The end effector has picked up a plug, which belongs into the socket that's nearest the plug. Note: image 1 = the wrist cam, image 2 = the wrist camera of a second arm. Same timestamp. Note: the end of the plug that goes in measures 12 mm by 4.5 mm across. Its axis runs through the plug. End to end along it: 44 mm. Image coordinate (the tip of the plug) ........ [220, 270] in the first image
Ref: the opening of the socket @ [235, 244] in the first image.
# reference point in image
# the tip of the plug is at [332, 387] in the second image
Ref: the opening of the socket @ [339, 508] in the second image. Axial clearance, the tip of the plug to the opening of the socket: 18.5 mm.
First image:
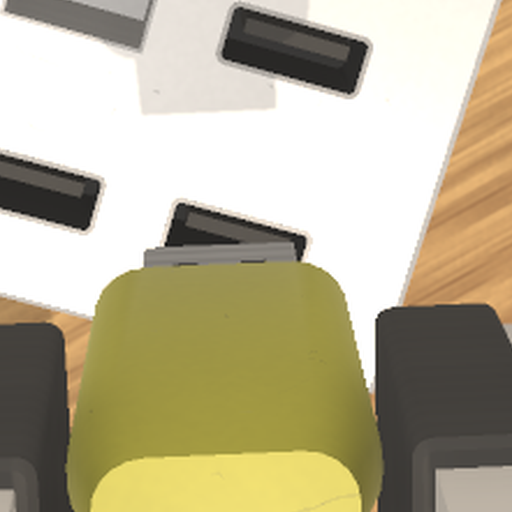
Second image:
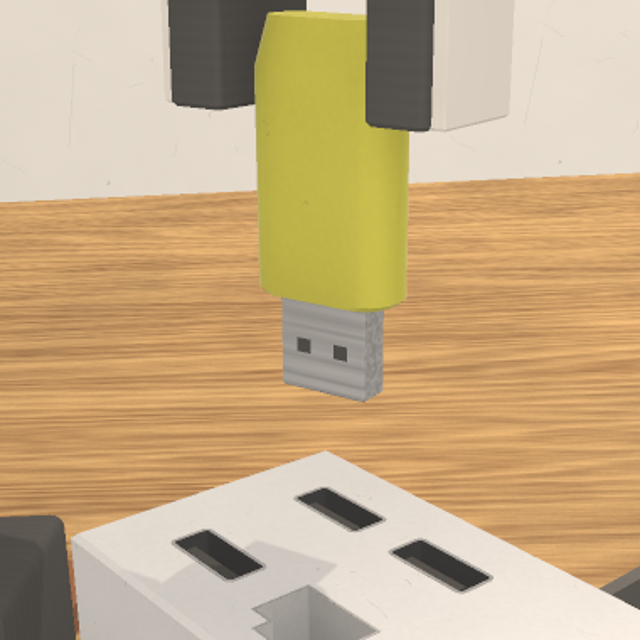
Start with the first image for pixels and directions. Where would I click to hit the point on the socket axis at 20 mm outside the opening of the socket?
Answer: [242, 317]
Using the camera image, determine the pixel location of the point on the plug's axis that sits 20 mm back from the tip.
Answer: [222, 359]
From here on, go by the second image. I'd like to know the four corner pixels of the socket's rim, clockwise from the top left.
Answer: [295, 498], [325, 487], [384, 519], [354, 531]
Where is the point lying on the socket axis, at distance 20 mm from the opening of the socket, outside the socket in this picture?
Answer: [337, 365]
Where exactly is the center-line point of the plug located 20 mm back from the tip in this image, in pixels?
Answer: [332, 229]
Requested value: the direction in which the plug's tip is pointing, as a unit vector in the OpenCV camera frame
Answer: [-0.02, 0.94, 0.34]
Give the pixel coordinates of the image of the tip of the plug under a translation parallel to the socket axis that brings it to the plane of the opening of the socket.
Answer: [334, 522]
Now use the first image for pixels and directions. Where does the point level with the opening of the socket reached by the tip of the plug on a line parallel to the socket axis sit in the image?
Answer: [216, 207]
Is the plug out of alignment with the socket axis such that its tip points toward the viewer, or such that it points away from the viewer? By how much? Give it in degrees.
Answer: 0°
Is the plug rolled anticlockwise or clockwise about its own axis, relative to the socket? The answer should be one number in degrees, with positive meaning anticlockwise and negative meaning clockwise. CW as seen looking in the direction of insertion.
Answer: 18
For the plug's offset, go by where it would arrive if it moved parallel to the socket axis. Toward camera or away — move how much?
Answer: 3.6 mm away from the camera.
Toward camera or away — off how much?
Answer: 3.6 mm toward the camera.
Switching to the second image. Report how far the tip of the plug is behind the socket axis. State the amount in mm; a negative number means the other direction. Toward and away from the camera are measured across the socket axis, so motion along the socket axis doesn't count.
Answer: -3.9
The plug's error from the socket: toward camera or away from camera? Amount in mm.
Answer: Toward camera, 3.9 mm.
